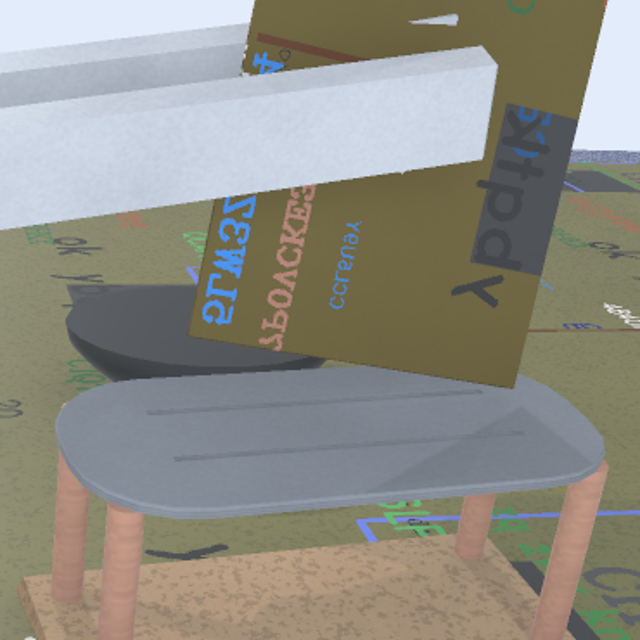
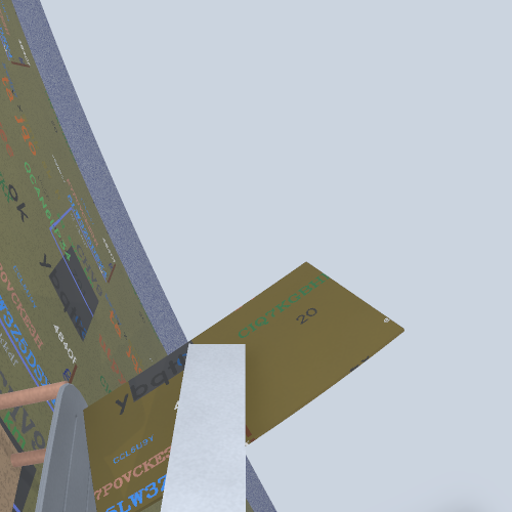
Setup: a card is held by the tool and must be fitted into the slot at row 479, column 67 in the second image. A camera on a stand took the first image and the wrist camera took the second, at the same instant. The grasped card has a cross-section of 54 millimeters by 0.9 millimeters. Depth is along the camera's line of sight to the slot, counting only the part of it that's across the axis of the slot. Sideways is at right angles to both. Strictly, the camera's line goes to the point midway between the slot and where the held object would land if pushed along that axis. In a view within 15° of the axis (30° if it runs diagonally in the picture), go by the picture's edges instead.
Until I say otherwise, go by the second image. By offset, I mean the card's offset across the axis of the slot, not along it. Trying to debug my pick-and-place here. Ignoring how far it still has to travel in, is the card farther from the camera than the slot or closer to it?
Farther

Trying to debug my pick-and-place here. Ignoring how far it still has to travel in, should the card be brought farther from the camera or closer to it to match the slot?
Closer

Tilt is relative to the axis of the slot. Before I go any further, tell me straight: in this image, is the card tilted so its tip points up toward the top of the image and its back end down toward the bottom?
No

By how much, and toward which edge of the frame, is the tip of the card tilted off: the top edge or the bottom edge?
19° toward the bottom edge

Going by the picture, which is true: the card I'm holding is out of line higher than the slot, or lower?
higher

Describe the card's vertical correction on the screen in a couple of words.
Move it down

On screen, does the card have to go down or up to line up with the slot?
Down

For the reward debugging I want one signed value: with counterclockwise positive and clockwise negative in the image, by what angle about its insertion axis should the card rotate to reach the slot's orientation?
2°

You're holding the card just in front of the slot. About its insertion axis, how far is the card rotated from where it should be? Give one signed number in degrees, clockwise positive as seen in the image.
+2°
